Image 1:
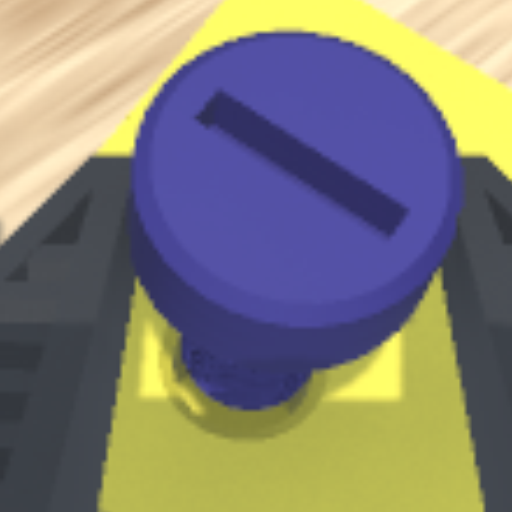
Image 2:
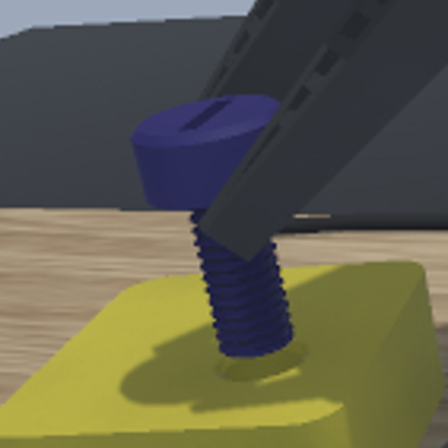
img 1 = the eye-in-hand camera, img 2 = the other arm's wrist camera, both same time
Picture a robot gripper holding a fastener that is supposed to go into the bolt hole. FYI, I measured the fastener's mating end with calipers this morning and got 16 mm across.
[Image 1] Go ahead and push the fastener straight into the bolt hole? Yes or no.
Yes. It's lined up and straight, so push it straight in.
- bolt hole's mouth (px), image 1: [244, 361]
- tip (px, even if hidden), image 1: [248, 349]
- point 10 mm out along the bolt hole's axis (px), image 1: [252, 331]
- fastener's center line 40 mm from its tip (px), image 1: [289, 206]
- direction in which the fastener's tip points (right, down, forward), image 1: [-0.11, 0.60, 0.79]
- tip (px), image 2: [257, 343]
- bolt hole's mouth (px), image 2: [261, 359]
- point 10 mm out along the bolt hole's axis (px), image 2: [252, 315]
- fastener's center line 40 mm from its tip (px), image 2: [216, 159]
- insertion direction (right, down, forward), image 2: [0.15, 0.92, 0.35]
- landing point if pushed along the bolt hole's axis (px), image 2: [261, 359]
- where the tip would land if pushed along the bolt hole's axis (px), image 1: [245, 360]
